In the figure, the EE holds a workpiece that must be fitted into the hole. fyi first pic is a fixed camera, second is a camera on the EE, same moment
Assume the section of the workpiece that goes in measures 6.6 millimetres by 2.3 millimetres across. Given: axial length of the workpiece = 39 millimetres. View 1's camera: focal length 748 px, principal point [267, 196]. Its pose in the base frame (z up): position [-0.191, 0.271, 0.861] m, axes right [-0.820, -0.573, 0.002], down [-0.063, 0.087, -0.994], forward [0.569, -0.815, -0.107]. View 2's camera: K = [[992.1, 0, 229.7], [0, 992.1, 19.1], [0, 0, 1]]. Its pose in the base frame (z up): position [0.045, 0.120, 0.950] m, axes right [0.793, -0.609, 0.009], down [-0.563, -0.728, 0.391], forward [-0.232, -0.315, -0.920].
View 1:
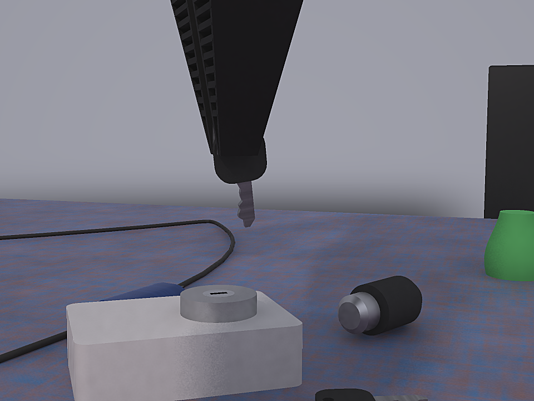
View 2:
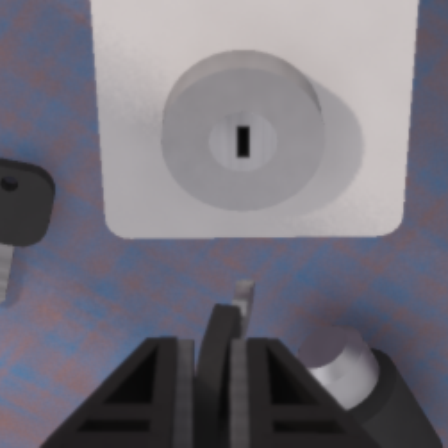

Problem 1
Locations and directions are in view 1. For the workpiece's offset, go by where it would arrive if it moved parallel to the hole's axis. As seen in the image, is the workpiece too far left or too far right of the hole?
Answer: Too far right
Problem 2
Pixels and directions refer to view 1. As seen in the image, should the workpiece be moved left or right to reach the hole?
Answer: Left
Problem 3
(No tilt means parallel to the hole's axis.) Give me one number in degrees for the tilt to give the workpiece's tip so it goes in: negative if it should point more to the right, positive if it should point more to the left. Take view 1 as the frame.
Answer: +5.6°
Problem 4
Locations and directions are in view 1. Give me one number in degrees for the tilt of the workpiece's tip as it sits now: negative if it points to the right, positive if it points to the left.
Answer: -5.6°
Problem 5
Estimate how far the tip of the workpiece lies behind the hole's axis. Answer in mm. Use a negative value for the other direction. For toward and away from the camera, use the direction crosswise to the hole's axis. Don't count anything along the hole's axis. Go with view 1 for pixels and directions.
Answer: 3.3
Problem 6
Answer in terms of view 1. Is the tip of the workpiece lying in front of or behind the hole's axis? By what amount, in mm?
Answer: 3.3 mm behind
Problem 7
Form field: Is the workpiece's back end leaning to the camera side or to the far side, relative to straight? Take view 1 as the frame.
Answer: The back end leans 11.5° to the camera side.
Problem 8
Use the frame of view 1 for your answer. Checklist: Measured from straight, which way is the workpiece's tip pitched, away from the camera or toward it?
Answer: The tip is pitched 11.5° away from the camera.
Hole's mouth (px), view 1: [218, 293]
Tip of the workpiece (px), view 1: [247, 226]
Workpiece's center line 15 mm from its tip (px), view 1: [243, 190]
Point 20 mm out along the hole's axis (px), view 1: [218, 243]
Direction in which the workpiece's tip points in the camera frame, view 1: [0.09, 0.95, 0.31]
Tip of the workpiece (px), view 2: [247, 284]
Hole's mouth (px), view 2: [243, 141]
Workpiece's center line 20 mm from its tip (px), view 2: [228, 354]
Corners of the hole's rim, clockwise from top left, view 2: [236, 125], [250, 125], [250, 157], [236, 158]
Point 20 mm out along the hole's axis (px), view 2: [245, 202]
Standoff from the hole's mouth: 26.3 mm
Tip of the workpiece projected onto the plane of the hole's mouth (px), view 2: [244, 196]
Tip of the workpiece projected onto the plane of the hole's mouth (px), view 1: [247, 291]
